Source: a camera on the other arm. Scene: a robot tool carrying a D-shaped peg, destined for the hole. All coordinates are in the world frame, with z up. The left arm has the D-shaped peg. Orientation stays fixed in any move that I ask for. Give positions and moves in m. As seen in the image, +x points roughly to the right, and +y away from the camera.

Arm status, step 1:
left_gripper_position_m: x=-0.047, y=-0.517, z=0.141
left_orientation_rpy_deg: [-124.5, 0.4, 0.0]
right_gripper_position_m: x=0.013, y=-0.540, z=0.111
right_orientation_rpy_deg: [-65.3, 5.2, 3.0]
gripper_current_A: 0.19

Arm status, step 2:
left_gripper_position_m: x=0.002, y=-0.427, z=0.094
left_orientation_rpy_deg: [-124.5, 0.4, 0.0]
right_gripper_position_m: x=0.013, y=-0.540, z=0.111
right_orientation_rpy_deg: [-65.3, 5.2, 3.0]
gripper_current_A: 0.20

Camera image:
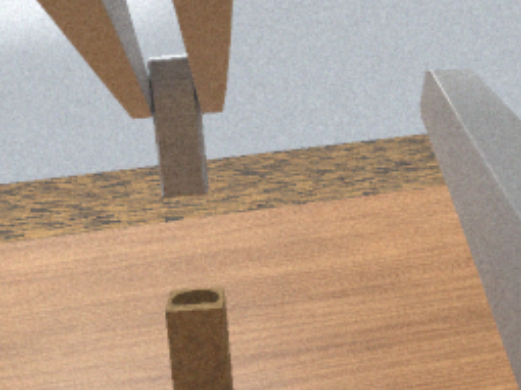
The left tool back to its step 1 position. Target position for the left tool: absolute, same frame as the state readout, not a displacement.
x=-0.047, y=-0.517, z=0.141

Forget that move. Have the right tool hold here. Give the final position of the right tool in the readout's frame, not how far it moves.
x=0.013, y=-0.540, z=0.111
